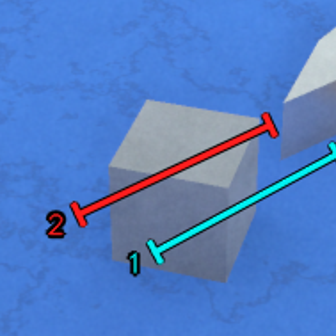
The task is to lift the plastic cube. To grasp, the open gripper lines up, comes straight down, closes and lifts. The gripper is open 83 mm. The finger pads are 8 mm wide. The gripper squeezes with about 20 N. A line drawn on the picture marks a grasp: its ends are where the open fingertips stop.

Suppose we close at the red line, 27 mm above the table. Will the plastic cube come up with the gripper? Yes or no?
Yes
